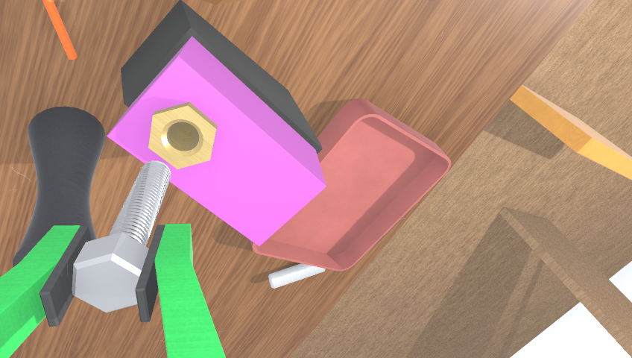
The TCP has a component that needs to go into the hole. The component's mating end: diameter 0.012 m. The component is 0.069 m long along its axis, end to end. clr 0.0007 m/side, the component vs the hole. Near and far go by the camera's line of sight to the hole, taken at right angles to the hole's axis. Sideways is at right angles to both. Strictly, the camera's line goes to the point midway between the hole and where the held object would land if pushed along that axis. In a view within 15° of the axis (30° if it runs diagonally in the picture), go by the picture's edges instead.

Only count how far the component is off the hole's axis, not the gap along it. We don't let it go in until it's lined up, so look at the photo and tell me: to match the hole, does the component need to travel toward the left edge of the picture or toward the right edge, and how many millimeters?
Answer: Toward the right edge, 4 mm
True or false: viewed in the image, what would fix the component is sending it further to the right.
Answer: True
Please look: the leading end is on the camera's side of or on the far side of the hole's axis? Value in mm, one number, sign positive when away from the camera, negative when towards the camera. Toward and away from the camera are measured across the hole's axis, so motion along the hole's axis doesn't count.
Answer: 14
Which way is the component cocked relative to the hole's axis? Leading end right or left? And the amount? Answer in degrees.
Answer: 0°
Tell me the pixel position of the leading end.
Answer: x=156, y=172
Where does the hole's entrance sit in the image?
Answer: x=182, y=138
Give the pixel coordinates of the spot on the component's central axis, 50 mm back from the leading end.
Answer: x=125, y=246
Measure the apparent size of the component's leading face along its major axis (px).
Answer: 30 px
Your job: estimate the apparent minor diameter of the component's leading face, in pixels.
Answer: 24 px
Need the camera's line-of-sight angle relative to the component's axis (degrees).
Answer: 29°
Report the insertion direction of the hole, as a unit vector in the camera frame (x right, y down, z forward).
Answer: [-0.12, -0.47, 0.87]
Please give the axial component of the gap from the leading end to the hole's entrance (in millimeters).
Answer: 10 mm
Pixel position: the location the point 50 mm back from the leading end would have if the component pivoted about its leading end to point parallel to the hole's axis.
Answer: x=124, y=246
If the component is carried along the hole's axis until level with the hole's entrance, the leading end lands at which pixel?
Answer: x=161, y=162
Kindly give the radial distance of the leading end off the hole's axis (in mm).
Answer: 15 mm
